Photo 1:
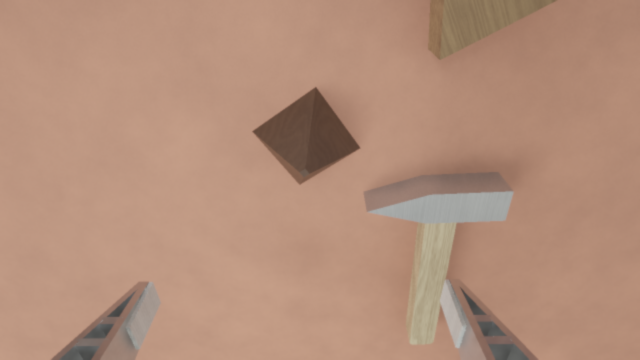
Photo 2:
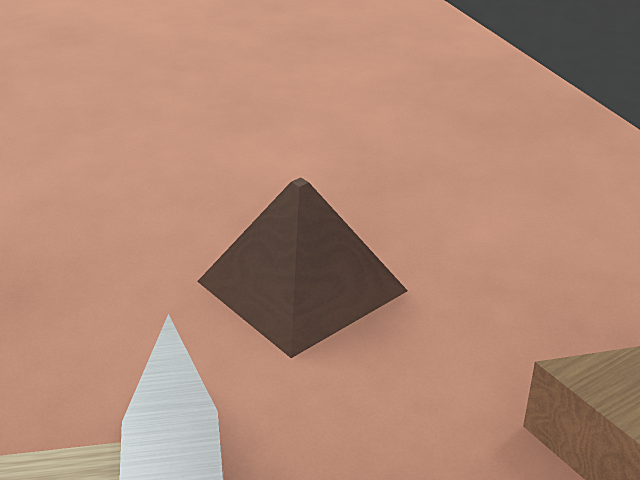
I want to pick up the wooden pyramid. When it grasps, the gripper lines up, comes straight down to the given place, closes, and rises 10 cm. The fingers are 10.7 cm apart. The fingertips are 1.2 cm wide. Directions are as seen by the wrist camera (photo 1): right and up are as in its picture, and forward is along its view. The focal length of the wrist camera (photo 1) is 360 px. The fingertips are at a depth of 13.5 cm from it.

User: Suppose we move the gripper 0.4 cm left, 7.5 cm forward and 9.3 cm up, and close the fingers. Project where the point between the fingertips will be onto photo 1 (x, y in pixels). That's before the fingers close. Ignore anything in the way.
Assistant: (299, 91)

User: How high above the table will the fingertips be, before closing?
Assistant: 2.0 cm

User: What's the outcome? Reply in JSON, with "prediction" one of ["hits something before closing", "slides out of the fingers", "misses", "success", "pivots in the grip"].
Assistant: {"prediction": "misses"}
